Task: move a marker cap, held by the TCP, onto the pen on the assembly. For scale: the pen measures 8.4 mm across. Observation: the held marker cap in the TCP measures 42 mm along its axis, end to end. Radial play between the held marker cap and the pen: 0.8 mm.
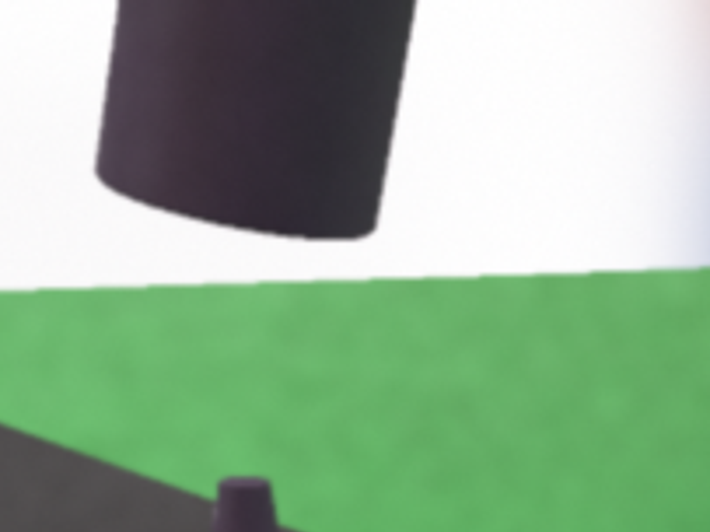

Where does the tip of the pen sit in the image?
(244, 481)

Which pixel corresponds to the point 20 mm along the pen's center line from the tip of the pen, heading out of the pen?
(234, 44)

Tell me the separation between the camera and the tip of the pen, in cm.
12.0 cm

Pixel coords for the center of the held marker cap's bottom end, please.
(236, 205)

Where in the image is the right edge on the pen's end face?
(271, 481)

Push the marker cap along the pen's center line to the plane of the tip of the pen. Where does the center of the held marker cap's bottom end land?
(242, 481)

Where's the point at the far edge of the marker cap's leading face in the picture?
(237, 181)

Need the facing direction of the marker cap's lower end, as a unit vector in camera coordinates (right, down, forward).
[-0.22, 0.90, 0.37]

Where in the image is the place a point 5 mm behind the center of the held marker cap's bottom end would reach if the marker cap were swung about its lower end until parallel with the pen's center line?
(233, 92)

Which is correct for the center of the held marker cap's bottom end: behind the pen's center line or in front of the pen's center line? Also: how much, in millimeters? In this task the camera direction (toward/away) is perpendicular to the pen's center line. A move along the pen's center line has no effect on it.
in front, 0.1 mm

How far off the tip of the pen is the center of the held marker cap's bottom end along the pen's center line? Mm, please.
12.9 mm

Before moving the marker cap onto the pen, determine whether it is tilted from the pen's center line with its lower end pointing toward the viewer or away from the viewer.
away

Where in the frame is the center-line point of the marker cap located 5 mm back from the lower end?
(253, 95)
